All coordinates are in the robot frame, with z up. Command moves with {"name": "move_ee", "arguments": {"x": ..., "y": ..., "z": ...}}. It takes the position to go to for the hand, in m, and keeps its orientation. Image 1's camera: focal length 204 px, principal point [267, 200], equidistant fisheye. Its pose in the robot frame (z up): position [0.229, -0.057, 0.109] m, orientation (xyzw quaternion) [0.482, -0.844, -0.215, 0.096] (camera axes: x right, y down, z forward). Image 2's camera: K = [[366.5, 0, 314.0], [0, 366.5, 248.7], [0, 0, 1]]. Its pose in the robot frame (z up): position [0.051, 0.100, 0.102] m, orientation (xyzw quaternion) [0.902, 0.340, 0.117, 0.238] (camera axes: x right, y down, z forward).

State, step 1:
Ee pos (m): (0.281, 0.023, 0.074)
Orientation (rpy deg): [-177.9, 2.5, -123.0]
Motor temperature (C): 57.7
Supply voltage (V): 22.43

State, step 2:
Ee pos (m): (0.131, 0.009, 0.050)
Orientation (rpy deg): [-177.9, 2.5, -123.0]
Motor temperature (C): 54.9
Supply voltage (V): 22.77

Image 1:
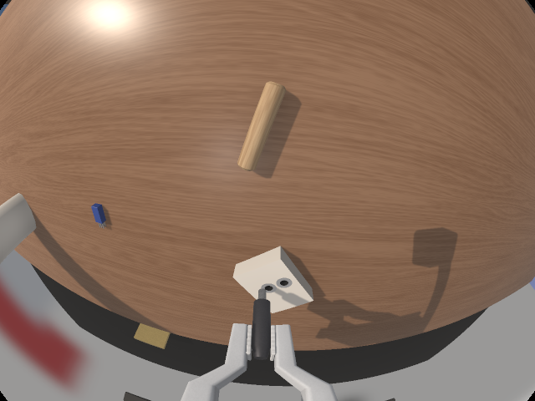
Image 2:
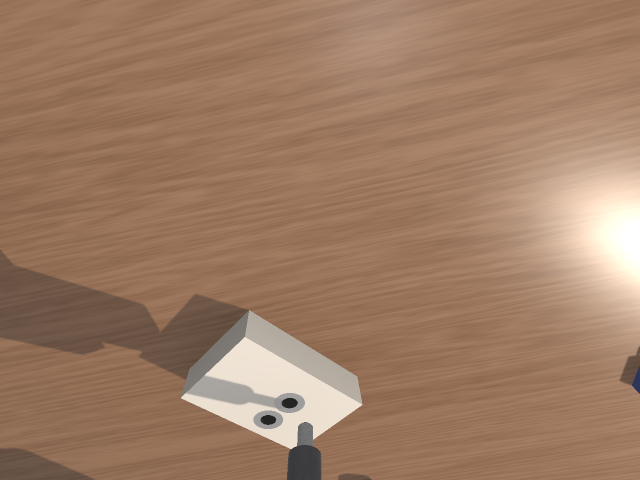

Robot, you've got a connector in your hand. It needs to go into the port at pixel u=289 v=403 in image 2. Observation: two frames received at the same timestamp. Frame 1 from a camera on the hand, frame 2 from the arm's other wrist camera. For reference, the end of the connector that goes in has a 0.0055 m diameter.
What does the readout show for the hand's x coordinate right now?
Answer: 0.131
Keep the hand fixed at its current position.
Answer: {"name": "move_ee", "arguments": {"x": 0.131, "y": 0.009, "z": 0.050}}
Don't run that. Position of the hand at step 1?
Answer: (0.281, 0.023, 0.074)
